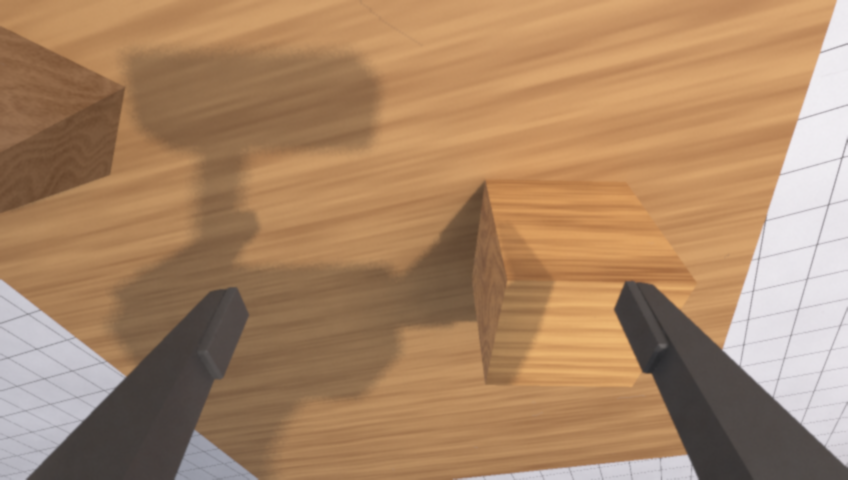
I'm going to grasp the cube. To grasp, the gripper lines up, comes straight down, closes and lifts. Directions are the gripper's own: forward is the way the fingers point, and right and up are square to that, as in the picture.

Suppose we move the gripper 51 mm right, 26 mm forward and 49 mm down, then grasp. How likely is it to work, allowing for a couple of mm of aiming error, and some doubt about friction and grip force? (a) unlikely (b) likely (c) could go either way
c
